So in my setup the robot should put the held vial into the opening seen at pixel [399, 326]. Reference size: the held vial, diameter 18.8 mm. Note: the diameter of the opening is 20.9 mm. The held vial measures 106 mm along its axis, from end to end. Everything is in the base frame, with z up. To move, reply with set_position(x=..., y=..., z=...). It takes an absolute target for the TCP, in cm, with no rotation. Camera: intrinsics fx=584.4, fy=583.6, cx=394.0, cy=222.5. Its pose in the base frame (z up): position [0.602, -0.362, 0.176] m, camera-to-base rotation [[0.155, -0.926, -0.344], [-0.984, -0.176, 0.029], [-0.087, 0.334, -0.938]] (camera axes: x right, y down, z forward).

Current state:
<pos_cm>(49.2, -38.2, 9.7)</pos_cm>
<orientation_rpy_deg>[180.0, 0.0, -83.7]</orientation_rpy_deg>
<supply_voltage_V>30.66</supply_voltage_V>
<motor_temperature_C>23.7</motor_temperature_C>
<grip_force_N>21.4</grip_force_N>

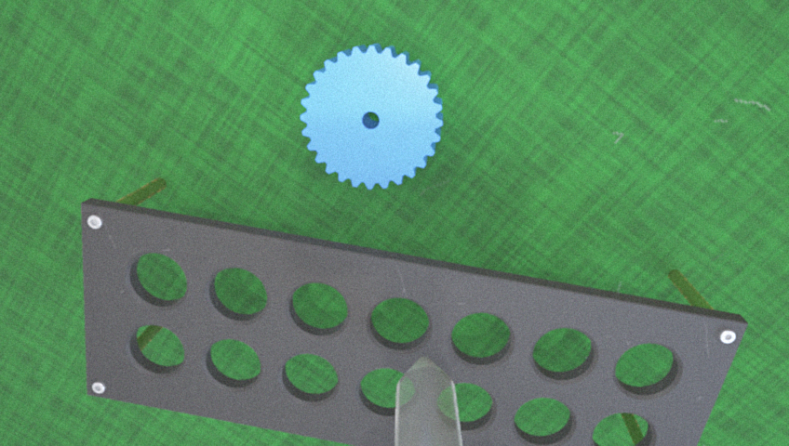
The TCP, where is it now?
(49.2, -38.2, 9.7)
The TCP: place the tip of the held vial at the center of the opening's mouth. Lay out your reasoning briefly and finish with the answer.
Now at (49.2, -38.2, 9.7)
Move by (0.9, 1.1, -0.5)
x: 49.2 + 0.9 = 50.1
y: -38.2 + 1.1 = -37.1
z: 9.7 - 0.5 = 9.2
So: set_position(x=50.1, y=-37.1, z=9.2)
